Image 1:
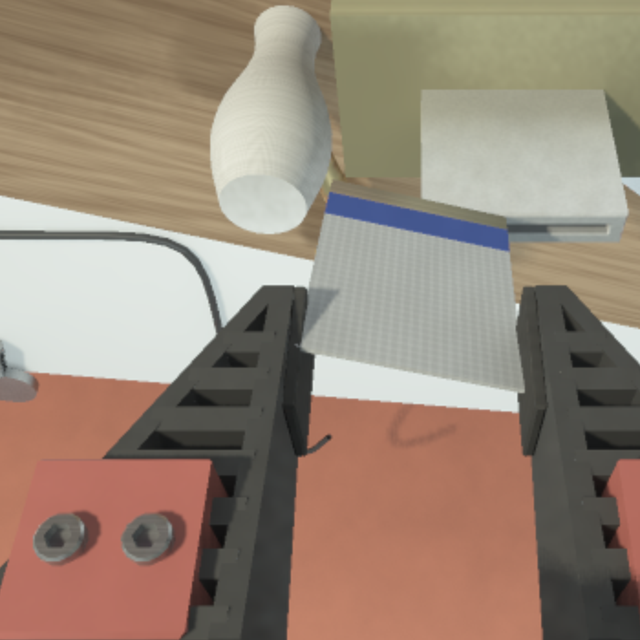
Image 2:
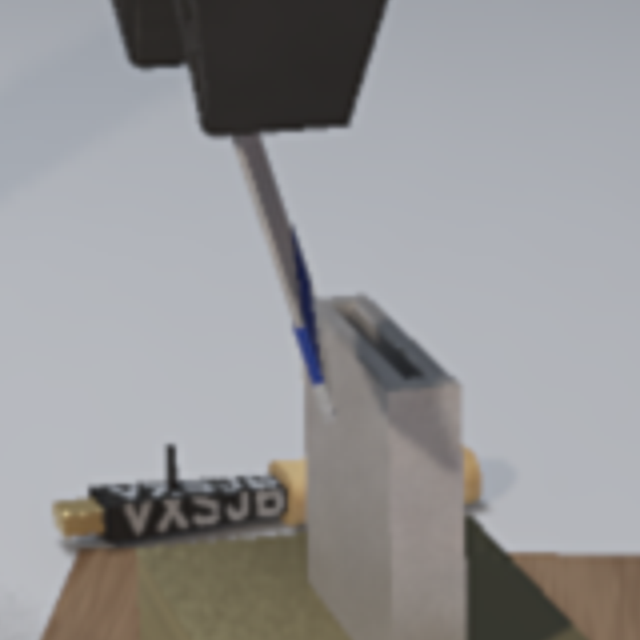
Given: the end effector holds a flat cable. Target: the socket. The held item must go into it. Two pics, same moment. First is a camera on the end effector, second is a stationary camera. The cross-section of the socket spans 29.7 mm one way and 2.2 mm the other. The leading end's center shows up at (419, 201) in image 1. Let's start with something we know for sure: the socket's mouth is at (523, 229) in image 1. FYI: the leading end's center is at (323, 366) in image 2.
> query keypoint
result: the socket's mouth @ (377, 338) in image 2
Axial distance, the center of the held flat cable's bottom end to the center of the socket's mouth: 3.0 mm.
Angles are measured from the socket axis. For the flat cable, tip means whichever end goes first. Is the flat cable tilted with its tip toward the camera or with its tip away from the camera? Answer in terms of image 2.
It's tilted 6° with its tip away from the camera.
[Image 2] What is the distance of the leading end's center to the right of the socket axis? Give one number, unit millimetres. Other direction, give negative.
-5.5
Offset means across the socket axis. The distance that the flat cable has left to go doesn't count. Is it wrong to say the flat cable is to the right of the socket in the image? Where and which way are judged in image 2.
Yes
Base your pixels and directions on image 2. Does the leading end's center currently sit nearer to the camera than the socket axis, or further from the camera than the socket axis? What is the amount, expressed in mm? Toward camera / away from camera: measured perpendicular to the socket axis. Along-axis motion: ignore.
Nearer, 20.0 mm
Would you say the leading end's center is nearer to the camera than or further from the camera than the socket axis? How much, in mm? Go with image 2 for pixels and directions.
Nearer, 20.0 mm
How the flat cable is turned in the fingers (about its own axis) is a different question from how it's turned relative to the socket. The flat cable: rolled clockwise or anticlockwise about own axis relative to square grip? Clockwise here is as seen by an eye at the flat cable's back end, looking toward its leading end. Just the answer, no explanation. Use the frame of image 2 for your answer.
Clockwise
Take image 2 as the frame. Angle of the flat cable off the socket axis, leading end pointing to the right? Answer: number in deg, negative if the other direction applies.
16
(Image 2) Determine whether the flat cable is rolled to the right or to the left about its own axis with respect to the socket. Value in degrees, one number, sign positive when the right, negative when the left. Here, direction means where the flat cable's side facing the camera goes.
-13
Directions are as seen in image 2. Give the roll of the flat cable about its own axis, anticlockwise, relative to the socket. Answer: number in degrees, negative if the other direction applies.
-13
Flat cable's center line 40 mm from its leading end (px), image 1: (411, 366)
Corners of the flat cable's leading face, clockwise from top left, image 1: (332, 179), (505, 216), (503, 222), (331, 185)
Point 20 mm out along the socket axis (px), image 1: (532, 325)
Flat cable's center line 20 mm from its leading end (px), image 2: (261, 182)
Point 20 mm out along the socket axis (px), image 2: (373, 150)
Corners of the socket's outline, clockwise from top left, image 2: (330, 302), (350, 301), (428, 376), (406, 378)
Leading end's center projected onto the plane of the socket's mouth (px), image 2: (324, 395)
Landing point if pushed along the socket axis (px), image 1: (419, 187)
